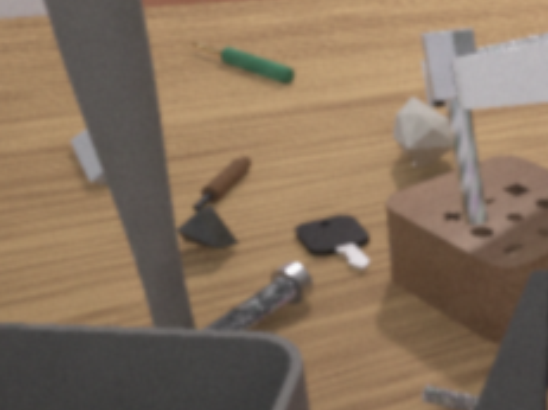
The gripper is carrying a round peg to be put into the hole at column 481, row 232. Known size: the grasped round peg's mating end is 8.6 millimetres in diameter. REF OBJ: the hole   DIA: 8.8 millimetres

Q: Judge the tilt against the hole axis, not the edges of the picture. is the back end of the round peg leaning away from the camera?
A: yes
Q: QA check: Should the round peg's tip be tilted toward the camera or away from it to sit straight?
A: The tip should be tilted 16° away from the camera.
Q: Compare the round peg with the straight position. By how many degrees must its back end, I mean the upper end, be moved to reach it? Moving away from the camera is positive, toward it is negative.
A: -16°
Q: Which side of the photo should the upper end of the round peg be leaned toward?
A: The right.
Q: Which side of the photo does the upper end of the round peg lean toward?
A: The left.
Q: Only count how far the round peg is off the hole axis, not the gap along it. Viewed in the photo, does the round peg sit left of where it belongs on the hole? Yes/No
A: Yes
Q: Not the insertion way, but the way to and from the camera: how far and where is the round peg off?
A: 9.5 mm too close to the camera
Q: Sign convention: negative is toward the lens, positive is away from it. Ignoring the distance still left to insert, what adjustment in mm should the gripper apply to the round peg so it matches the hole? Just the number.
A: 9.5
